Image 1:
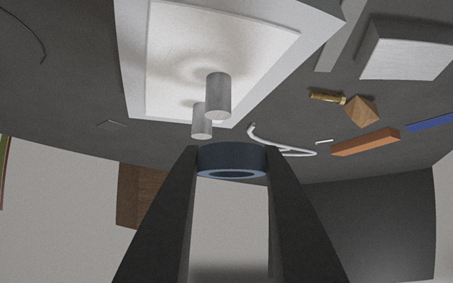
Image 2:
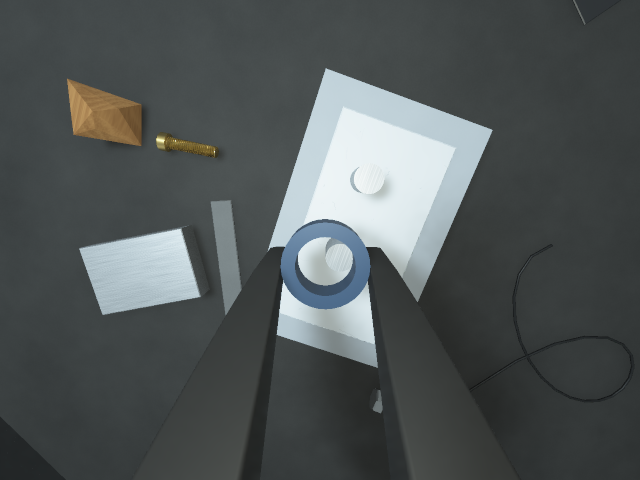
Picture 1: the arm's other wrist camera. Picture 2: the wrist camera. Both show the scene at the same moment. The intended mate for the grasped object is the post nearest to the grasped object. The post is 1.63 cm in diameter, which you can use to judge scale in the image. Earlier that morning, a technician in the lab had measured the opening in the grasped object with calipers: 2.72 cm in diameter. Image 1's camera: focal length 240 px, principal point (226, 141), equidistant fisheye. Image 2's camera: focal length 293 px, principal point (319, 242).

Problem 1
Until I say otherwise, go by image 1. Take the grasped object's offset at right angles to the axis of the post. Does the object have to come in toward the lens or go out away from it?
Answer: in
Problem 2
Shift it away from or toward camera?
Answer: Toward
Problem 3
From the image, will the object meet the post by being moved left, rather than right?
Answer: Yes
